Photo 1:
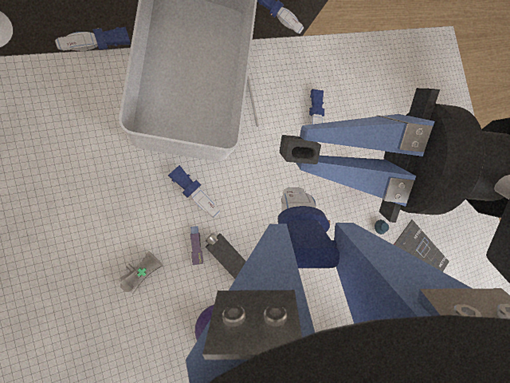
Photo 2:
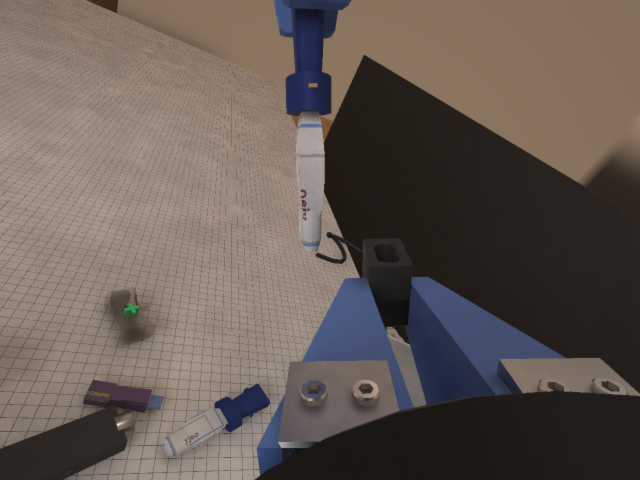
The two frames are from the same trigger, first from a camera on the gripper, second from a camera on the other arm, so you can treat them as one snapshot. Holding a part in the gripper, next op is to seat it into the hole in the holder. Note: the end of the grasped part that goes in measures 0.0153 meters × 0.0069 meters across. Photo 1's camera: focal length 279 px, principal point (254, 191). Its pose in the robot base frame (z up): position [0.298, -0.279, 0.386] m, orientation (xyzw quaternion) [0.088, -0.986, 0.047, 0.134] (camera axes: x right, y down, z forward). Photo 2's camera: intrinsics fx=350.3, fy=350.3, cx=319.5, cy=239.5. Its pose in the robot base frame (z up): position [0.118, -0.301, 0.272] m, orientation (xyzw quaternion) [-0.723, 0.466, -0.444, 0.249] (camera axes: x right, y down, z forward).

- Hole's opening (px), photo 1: (303, 153)
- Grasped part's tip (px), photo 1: (293, 190)
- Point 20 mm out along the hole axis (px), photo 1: (312, 161)
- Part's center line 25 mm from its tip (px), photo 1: (297, 204)
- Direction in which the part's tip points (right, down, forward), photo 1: [0.03, -0.34, 0.94]
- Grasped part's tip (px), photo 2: (310, 247)
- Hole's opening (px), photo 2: (385, 251)
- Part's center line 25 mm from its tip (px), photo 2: (309, 175)
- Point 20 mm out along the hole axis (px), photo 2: (388, 195)
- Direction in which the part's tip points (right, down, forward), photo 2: [0.00, 0.96, 0.26]
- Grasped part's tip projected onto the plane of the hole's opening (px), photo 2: (310, 249)
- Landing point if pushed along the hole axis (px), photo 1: (293, 189)
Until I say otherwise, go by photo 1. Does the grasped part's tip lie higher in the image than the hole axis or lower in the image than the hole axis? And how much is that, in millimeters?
26 mm lower
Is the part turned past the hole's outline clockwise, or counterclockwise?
counterclockwise
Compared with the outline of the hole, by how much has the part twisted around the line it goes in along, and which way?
Anticlockwise, 8°.
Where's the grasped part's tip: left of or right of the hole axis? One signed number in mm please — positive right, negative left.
-6
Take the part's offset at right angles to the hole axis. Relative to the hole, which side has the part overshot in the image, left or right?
Left
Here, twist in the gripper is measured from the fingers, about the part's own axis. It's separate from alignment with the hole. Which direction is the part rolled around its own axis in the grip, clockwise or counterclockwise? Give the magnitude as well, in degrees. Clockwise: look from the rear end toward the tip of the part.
0 deg
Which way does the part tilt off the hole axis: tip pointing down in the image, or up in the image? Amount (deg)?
2 deg down
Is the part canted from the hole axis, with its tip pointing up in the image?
No
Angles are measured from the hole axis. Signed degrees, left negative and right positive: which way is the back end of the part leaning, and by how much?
-8°
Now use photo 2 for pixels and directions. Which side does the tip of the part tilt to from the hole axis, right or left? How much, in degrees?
1 deg left
